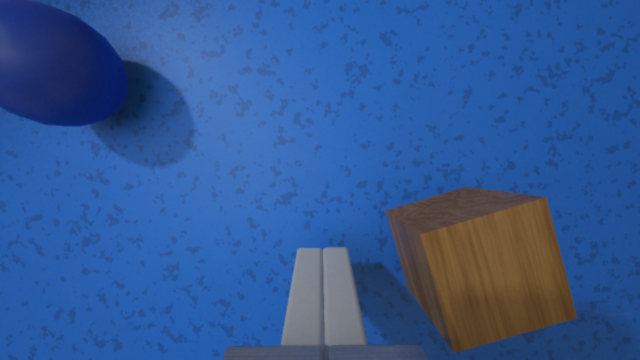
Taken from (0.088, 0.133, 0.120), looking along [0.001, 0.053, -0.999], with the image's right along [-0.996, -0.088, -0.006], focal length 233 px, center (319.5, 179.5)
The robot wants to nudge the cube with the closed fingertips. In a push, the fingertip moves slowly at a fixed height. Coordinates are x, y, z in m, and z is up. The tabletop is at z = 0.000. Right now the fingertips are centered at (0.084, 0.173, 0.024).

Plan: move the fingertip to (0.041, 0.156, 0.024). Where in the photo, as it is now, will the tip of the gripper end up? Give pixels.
(429, 233)

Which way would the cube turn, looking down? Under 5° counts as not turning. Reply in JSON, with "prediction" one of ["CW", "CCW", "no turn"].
{"prediction": "CW"}

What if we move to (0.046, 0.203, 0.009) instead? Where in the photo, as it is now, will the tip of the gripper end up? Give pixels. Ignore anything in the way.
(394, 318)

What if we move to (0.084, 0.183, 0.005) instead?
(320, 267)

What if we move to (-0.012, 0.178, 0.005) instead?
(512, 274)

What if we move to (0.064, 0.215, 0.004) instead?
(353, 331)
